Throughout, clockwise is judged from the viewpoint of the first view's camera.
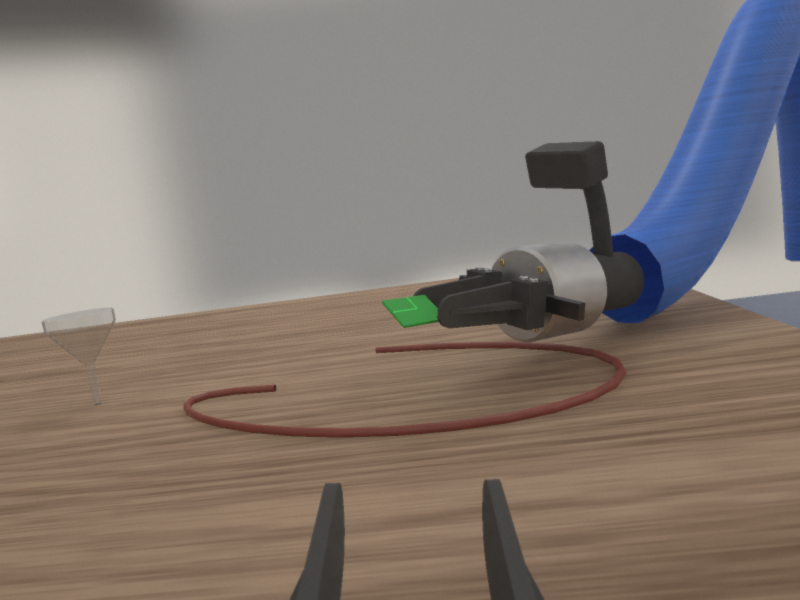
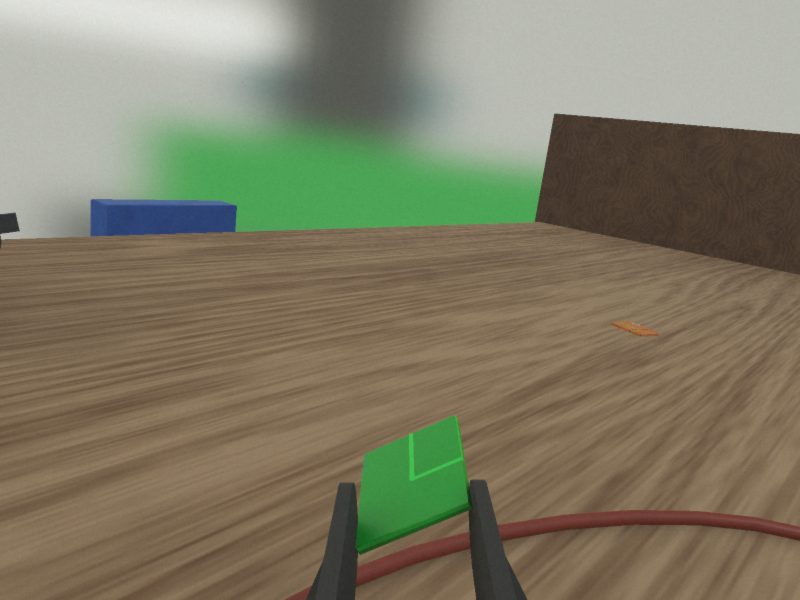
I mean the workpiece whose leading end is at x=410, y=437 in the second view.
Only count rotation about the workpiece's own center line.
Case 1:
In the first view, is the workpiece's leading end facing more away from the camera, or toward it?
toward

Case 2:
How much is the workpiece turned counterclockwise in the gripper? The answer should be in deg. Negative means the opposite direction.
-25

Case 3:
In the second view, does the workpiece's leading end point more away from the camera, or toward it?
away

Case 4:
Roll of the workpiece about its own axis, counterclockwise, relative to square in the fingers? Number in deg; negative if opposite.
-25
